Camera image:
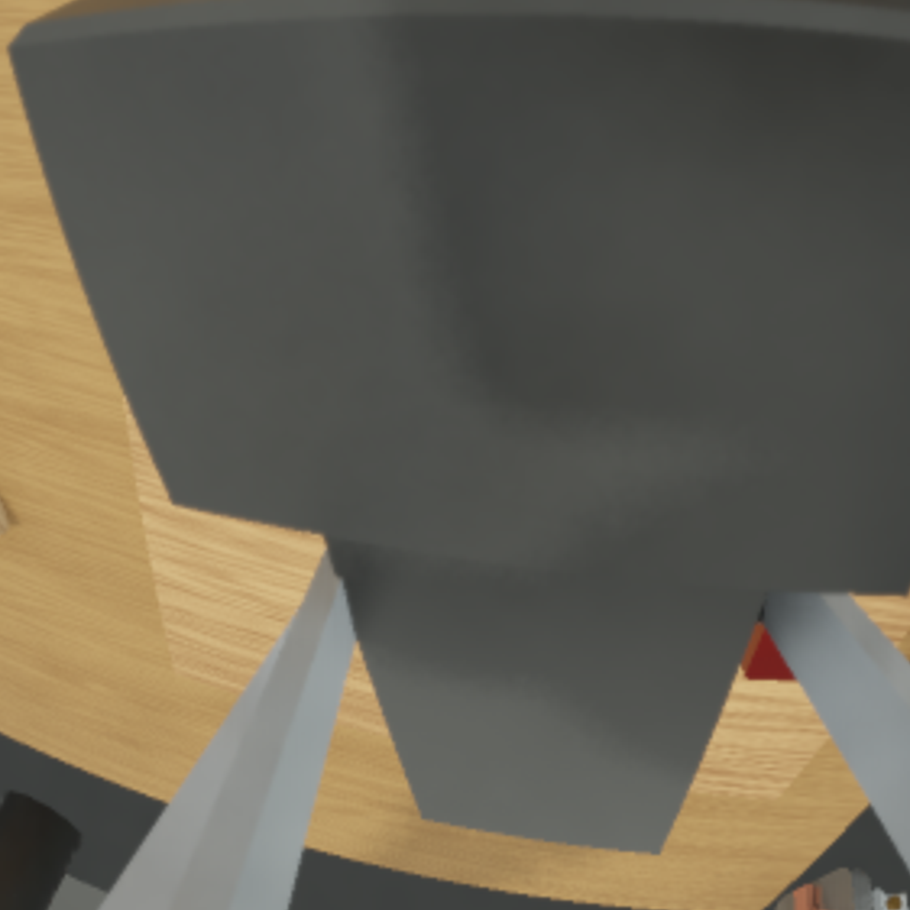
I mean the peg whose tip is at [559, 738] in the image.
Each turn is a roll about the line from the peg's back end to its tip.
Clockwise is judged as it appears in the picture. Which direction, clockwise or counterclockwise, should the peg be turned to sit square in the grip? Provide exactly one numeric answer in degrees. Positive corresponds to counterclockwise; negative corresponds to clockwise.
13
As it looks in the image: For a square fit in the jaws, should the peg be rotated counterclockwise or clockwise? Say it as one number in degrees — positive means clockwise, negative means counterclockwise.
-13
